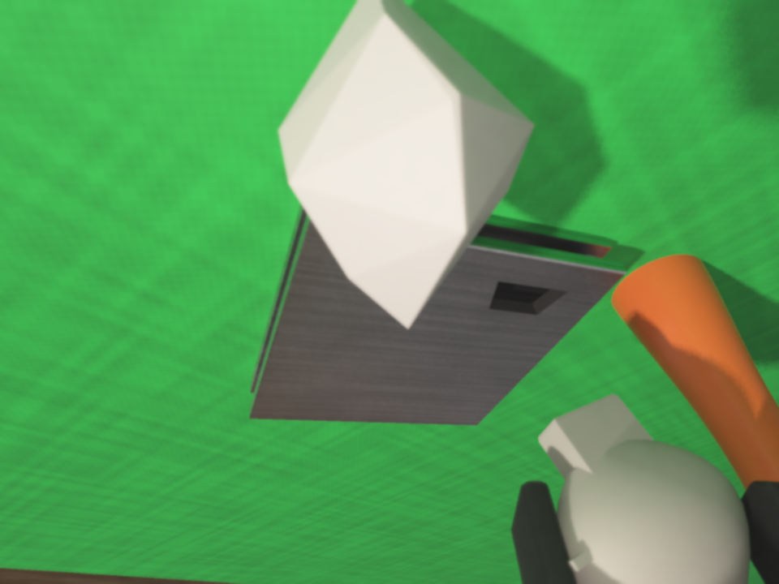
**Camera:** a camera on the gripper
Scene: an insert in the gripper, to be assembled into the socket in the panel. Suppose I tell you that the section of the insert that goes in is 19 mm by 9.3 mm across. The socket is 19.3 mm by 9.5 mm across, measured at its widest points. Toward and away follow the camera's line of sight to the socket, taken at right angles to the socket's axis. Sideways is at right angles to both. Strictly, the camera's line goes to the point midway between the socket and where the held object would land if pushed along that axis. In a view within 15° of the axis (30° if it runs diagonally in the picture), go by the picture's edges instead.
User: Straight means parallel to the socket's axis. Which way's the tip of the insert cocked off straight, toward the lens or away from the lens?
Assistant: Toward

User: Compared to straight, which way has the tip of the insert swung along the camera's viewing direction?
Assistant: Toward the camera

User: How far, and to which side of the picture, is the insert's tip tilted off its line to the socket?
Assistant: 14.7° to the left
